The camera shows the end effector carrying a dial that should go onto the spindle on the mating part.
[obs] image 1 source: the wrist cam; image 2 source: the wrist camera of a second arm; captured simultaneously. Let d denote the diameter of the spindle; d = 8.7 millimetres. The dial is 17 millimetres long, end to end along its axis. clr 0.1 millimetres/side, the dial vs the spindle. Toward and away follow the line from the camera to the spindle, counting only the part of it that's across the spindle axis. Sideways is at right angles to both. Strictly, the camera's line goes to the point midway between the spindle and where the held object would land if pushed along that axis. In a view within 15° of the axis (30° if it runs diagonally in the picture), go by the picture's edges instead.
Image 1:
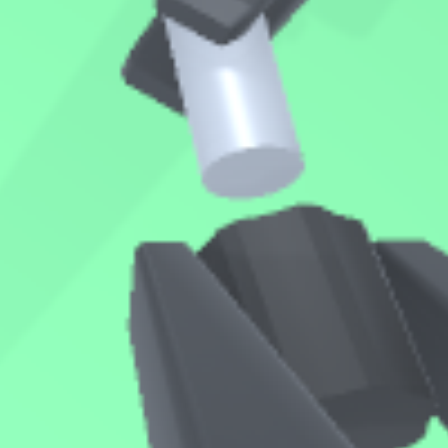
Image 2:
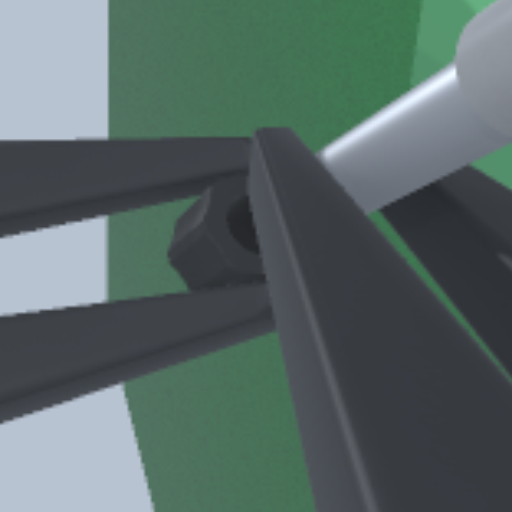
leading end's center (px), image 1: (272, 253)
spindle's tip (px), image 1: (253, 173)
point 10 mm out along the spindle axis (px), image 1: (277, 269)
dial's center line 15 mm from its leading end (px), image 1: (329, 407)
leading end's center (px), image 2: (260, 222)
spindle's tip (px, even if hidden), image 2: (291, 212)
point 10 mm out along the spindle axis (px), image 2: (266, 227)
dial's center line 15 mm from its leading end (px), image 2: (225, 249)
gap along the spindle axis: 9 mm
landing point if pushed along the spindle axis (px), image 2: (282, 209)
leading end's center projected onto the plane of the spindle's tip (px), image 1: (250, 167)
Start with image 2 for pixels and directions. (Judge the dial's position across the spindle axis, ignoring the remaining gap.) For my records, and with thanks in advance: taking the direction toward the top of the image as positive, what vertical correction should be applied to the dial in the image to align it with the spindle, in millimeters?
-1 mm
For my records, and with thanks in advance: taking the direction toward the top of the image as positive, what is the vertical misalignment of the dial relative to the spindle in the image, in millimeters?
+1 mm
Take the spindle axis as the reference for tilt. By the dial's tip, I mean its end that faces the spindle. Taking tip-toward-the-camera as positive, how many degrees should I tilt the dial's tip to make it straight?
4 degrees
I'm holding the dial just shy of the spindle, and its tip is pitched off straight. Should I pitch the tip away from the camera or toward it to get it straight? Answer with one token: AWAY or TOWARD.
TOWARD
